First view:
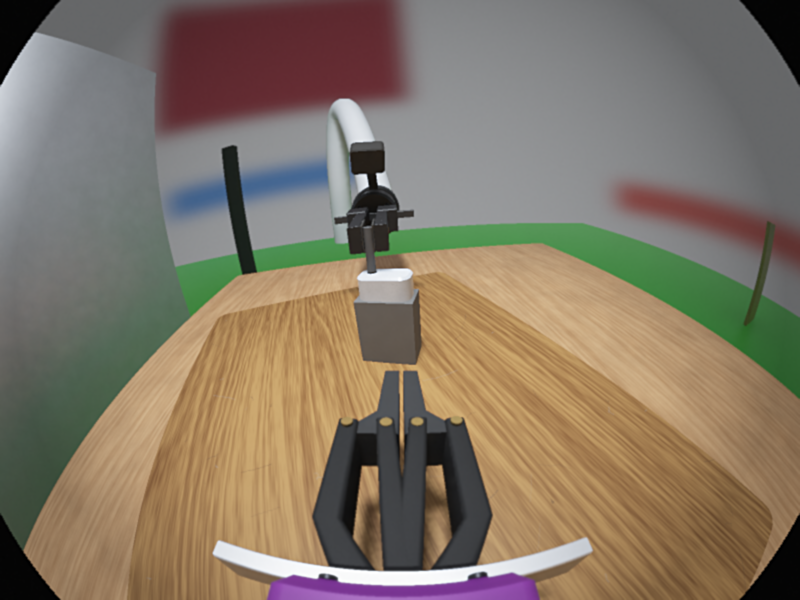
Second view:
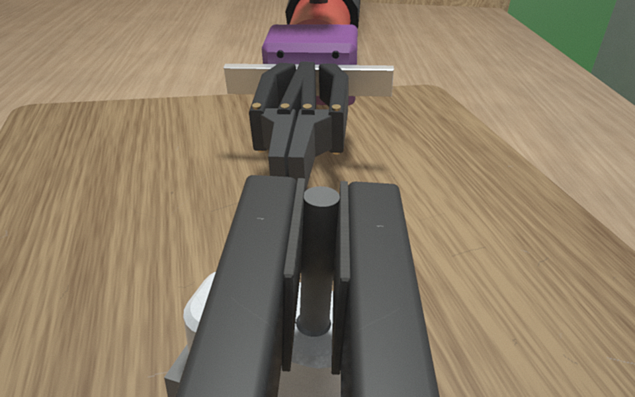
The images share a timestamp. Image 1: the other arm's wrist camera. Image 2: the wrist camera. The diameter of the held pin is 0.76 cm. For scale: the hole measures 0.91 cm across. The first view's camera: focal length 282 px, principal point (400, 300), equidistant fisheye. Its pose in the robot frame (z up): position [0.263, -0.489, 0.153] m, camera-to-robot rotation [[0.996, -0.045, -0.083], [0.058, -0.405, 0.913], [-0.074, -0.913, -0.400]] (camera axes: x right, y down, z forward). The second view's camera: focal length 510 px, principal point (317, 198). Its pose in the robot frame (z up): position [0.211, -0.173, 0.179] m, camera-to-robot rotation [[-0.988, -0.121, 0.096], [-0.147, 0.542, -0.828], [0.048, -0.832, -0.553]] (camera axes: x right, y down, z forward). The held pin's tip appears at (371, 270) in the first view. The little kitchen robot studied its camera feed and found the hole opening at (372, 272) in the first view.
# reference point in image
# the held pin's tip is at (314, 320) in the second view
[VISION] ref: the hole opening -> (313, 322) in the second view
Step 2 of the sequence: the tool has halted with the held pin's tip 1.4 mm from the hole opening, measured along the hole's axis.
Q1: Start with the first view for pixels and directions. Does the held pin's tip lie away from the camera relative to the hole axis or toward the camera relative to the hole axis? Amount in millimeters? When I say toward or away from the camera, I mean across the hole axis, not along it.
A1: 0.4 mm away

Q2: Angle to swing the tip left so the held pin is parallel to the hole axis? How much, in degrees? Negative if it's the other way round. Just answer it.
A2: 0
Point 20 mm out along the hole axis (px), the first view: (369, 249)
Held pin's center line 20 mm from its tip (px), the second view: (317, 259)
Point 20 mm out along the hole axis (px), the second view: (317, 262)
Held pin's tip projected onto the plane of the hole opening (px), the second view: (314, 324)
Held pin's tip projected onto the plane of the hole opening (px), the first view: (372, 272)
